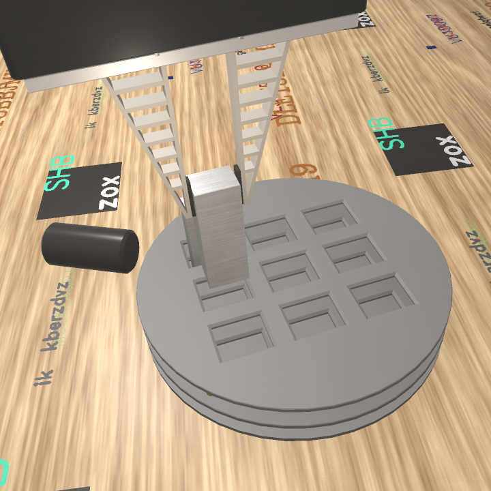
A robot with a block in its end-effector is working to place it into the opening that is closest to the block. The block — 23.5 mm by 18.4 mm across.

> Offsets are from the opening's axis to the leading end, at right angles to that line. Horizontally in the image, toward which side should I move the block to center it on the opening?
The left.
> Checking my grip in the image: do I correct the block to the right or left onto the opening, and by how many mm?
Left, 2 mm
